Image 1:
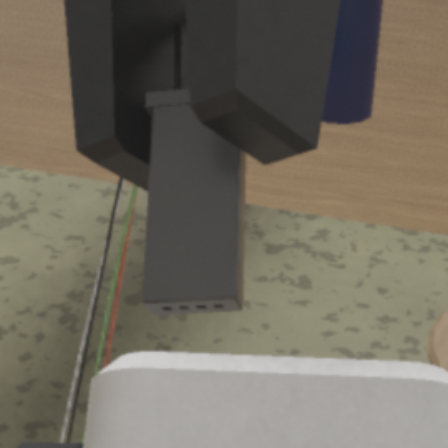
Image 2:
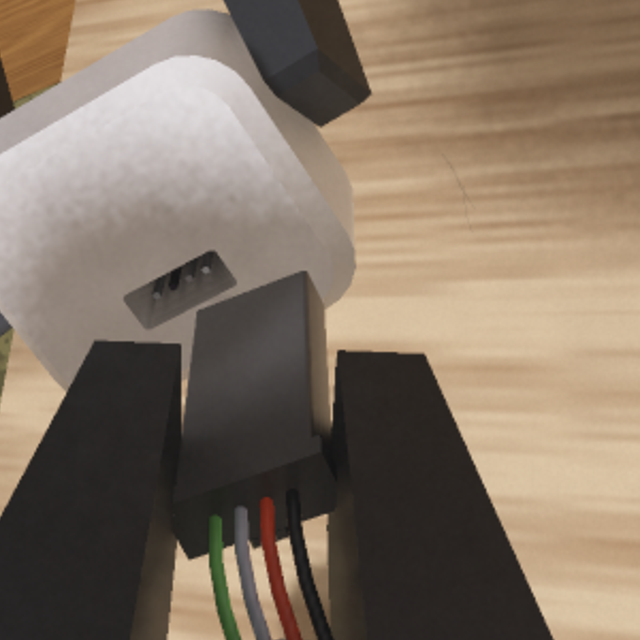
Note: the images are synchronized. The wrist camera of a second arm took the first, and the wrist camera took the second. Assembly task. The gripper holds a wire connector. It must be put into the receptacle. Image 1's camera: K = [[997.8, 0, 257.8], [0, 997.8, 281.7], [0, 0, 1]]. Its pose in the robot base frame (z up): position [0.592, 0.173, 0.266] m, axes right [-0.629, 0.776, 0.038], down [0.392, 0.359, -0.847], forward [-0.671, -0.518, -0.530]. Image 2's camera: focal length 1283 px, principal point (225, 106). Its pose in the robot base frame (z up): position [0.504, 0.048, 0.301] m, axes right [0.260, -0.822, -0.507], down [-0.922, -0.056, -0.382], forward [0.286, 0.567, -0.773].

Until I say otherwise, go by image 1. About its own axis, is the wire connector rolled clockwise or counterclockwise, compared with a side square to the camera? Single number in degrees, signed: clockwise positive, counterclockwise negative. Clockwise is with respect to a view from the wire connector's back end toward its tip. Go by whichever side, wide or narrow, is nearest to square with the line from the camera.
14
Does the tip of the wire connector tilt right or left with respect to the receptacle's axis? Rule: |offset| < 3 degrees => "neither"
neither
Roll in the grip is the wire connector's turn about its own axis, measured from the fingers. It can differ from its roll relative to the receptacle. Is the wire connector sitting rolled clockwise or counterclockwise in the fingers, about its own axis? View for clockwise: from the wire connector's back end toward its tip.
counterclockwise
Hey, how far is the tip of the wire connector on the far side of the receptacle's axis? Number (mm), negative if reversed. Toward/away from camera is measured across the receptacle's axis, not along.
1
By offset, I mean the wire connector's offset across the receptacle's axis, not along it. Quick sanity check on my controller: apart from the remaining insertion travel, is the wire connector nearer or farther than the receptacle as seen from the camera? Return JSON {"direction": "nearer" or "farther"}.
{"direction": "farther"}
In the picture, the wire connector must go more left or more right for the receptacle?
More right
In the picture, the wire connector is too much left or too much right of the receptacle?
Too much left
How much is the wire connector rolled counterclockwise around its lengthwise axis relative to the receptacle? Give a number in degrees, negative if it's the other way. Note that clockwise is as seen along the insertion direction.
-8
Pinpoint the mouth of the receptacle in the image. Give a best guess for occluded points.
(277, 407)
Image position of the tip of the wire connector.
(192, 307)
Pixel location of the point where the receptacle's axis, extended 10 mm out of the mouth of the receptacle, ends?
(281, 320)
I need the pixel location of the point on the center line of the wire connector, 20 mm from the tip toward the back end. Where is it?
(198, 151)
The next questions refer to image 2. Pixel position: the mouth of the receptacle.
(179, 290)
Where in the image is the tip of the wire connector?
(260, 308)
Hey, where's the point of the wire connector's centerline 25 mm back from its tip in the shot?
(254, 485)
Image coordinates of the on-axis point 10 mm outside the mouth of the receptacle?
(168, 346)
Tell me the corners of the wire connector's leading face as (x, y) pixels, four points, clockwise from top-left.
(194, 309), (306, 267), (326, 307), (215, 348)
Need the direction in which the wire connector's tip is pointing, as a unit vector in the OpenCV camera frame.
[0.04, -0.37, 0.93]
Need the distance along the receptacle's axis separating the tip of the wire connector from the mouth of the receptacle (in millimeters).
11 mm
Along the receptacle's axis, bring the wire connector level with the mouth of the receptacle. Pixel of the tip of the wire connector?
(266, 247)
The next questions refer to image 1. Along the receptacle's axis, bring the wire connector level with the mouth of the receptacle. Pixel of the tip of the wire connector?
(184, 404)
